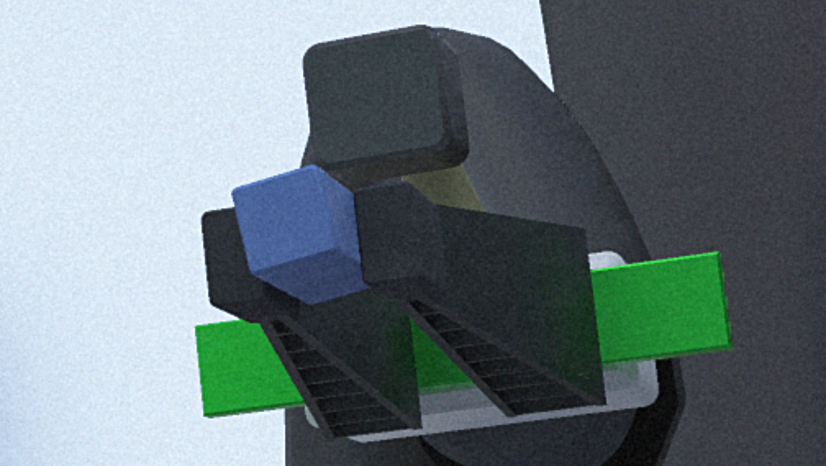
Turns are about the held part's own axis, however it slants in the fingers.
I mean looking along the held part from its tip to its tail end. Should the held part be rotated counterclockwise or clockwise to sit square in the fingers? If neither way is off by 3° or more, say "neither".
clockwise
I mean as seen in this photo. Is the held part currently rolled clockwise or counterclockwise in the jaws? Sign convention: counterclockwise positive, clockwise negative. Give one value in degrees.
8
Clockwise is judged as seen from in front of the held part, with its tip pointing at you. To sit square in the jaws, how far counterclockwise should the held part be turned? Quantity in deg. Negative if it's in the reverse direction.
-8
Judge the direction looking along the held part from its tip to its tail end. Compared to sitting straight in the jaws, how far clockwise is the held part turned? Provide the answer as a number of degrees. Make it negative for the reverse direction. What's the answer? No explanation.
-8
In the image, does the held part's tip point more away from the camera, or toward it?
toward
